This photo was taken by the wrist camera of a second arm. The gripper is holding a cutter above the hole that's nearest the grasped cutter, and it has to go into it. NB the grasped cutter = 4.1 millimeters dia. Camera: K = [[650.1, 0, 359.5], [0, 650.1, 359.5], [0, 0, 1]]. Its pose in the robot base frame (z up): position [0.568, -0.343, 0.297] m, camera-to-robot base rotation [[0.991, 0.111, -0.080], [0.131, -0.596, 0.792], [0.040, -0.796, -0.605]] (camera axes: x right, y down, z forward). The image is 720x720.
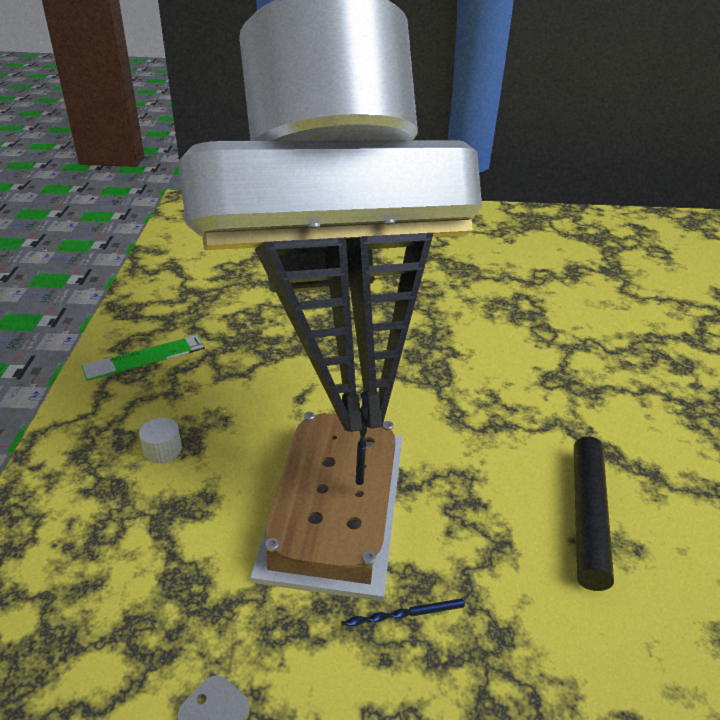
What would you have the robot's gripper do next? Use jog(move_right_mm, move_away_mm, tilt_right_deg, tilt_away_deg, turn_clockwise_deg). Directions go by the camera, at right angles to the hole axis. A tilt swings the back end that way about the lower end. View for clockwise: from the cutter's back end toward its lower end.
jog(0.1, -0.1, 0, 0, 0)
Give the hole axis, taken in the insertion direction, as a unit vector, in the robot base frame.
[0.00, 0.00, -1.00]
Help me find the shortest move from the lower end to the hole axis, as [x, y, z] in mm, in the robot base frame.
[0.1, -0.1, 0.0]
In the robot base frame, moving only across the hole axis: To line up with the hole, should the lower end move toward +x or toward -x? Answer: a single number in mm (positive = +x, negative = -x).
0.1
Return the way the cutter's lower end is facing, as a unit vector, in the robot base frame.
[0.00, 0.00, -1.00]
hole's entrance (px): (359, 493)
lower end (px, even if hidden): (359, 482)
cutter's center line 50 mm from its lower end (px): (364, 405)
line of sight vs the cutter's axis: 42 deg
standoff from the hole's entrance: 7.8 mm
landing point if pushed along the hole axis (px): (358, 493)
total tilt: 0 deg
